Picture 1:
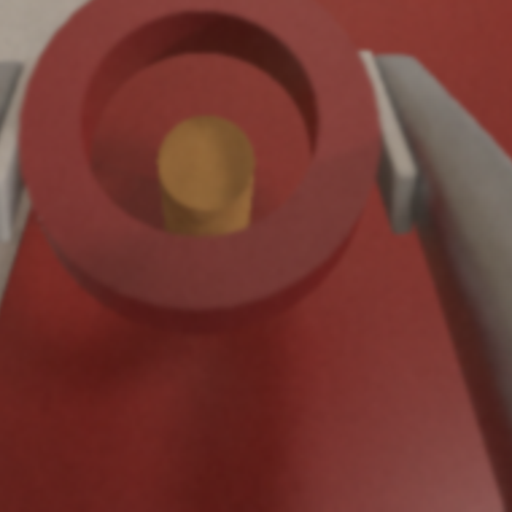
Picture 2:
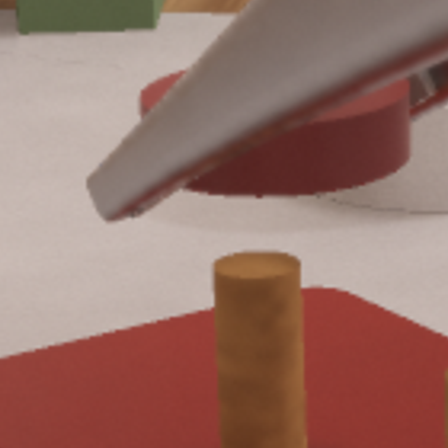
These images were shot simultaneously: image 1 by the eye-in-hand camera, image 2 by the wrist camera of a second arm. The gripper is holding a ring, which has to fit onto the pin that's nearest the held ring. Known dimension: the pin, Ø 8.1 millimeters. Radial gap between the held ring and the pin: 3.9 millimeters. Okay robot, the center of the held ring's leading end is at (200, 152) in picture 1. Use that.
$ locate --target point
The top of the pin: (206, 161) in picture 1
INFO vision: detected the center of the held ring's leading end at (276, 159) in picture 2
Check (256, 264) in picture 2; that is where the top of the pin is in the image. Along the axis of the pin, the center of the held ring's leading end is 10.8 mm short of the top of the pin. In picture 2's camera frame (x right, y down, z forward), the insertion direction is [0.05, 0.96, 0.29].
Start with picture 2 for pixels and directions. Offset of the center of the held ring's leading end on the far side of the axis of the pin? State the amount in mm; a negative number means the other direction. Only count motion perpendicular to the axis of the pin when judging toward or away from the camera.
-2.9
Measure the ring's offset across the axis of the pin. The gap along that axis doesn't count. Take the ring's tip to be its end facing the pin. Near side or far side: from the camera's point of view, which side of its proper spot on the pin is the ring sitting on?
Near side
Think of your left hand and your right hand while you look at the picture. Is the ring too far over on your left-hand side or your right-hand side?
It's too far over on the right-hand side.
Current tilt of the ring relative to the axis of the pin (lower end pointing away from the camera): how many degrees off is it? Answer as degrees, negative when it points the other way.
0.1
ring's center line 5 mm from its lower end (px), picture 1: (200, 122)
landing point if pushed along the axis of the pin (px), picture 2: (280, 273)
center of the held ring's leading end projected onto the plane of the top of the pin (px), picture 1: (201, 205)
